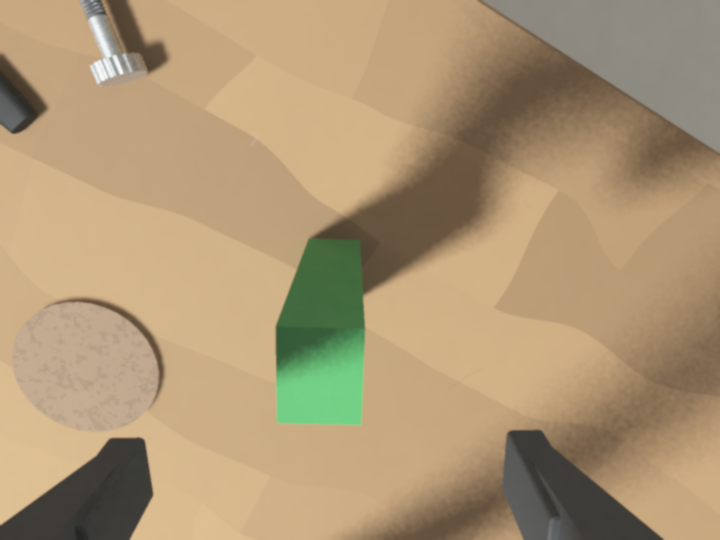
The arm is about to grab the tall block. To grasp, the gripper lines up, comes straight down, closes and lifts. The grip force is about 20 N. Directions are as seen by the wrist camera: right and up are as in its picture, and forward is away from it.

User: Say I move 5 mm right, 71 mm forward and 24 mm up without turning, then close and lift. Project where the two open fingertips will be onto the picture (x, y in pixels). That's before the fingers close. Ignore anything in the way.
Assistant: [235, 340] and [466, 336]

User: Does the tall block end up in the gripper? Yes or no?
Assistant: Yes

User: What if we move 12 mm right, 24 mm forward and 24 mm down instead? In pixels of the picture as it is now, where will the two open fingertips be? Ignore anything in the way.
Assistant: [221, 514] and [520, 508]

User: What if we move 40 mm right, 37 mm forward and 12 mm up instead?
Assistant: [312, 390] and [588, 385]
